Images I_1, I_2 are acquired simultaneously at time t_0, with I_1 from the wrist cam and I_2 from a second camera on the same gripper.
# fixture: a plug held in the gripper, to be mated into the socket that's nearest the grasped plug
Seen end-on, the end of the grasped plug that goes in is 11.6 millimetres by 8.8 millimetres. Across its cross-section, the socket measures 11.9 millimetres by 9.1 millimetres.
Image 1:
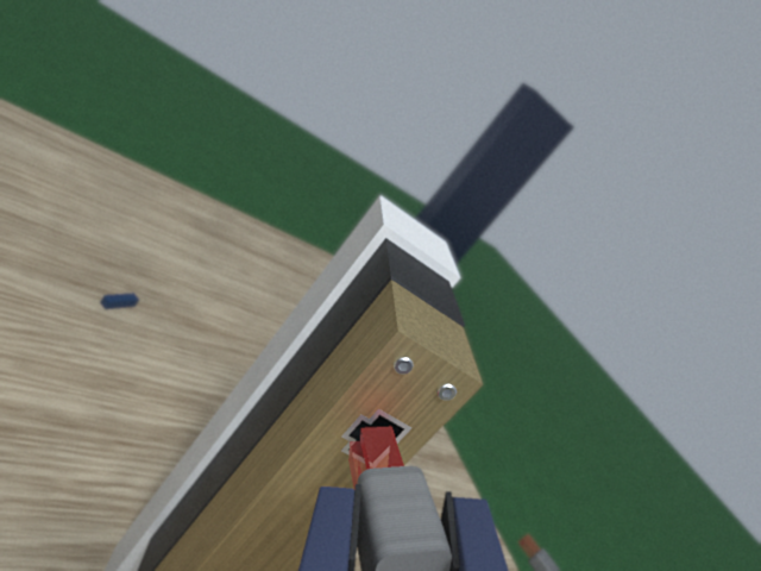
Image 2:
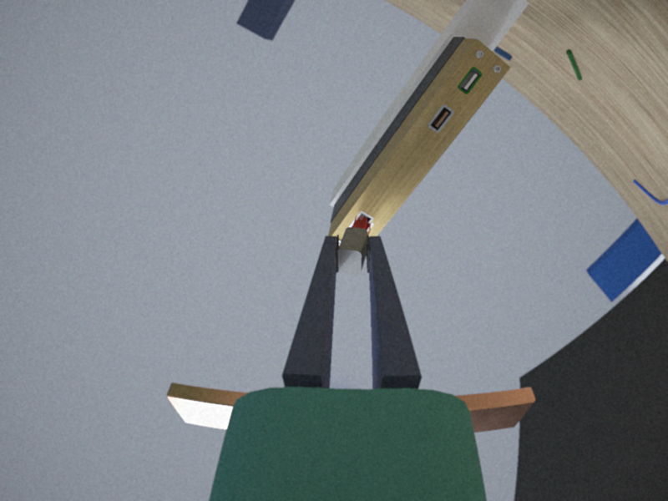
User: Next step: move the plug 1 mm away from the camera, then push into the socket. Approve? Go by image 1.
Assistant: No. That move goes the wrong way. Tilt the plug's back end 8° left and 3° away from the camera, pivoting on its tip. Roll it 32° clockwise, as seen from its back end. Move the plug 1 mm toward the camera. Then slide it straight in.
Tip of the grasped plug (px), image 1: (374,448)
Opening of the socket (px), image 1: (376,439)
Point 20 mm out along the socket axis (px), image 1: (379,513)
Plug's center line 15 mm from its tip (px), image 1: (387,500)
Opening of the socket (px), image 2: (361,223)
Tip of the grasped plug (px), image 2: (361,224)
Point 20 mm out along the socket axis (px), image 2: (359,242)
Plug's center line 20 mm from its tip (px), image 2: (354,245)
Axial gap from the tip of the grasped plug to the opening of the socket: 2 mm
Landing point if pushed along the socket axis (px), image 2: (361,222)
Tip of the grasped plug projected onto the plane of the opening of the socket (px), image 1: (374,441)
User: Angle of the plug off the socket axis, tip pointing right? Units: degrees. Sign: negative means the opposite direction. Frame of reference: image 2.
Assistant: 8
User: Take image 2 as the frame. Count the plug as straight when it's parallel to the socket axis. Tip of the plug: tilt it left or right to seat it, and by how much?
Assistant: Left by 8°
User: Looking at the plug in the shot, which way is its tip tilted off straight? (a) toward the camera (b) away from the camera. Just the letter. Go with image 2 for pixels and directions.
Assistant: a
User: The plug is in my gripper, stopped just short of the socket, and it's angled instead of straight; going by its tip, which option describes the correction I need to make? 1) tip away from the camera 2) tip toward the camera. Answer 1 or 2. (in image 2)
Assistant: 1
